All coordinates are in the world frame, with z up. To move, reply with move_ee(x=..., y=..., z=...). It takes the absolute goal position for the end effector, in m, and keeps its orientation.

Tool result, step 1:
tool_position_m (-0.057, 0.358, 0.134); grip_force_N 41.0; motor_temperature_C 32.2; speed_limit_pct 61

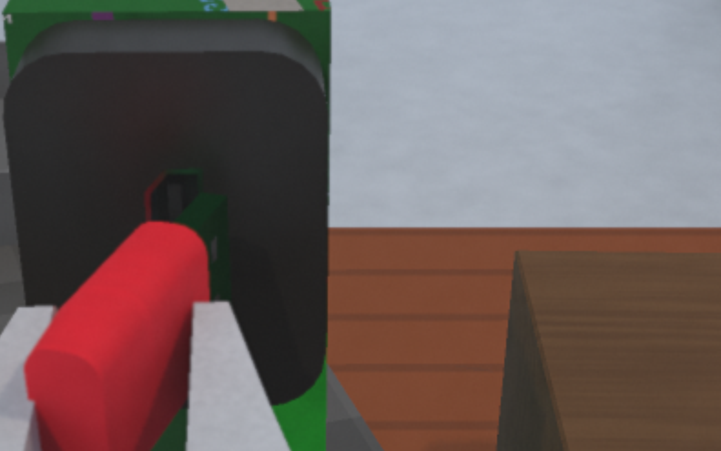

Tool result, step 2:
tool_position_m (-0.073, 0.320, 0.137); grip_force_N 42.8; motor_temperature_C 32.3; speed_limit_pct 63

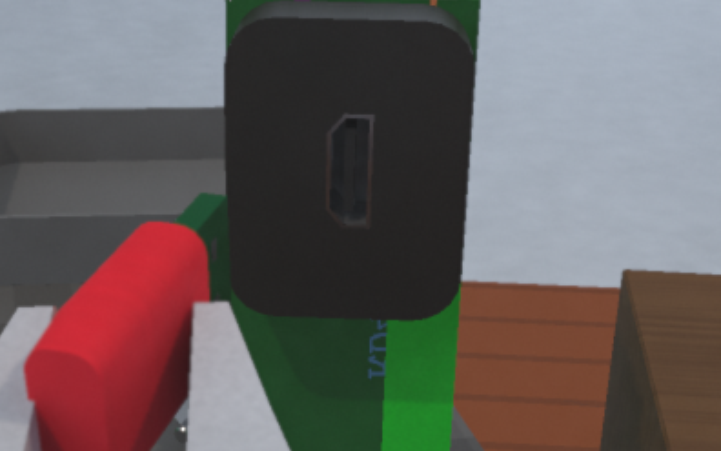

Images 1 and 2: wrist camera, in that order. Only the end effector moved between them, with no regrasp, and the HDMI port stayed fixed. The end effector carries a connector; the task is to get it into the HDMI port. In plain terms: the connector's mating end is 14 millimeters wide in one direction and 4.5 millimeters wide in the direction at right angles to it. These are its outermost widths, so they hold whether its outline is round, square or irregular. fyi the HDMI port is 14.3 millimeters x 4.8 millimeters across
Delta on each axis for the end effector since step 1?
(-0.016, -0.038, 0.003)
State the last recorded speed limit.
63%
